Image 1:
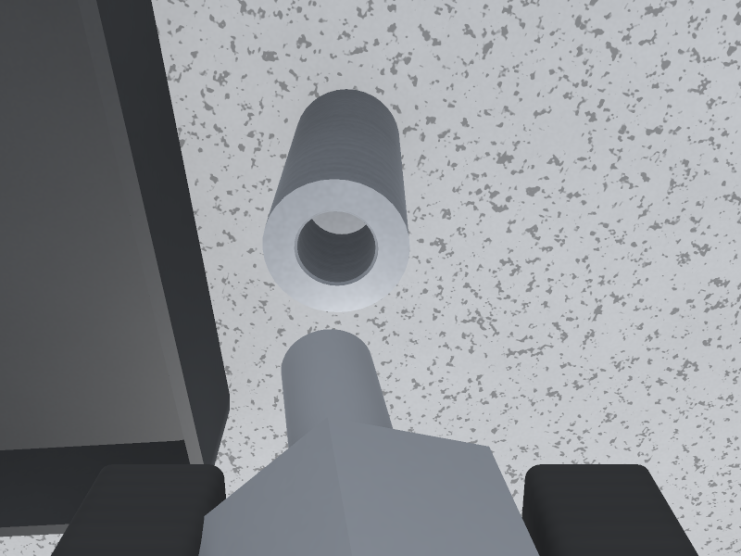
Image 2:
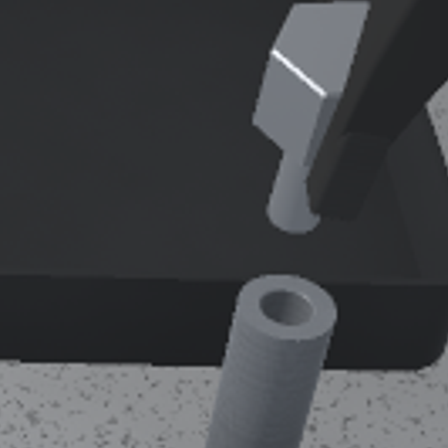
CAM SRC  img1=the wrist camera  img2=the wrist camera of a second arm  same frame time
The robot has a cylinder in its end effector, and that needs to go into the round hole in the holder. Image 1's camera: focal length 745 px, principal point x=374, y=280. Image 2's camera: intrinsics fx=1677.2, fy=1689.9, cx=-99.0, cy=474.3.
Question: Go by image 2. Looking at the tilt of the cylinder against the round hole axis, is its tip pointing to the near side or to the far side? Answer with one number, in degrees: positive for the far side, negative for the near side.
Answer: +9
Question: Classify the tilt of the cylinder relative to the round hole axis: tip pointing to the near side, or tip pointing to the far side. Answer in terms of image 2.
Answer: far side
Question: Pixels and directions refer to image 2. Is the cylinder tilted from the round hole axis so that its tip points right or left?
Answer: left
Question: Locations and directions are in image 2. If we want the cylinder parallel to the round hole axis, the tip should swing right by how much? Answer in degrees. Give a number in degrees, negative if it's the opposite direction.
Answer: +3
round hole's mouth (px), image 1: x=336, y=248
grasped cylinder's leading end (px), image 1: x=327, y=368
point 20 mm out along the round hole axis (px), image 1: x=327, y=331
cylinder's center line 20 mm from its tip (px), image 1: x=354, y=507
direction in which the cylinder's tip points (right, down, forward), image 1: [-0.16, -0.46, 0.87]
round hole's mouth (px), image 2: x=287, y=306
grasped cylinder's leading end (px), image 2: x=293, y=213
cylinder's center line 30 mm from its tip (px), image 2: x=332, y=91
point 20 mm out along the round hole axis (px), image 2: x=308, y=224
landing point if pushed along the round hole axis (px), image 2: x=271, y=305
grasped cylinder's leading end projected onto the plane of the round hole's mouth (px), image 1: x=336, y=270
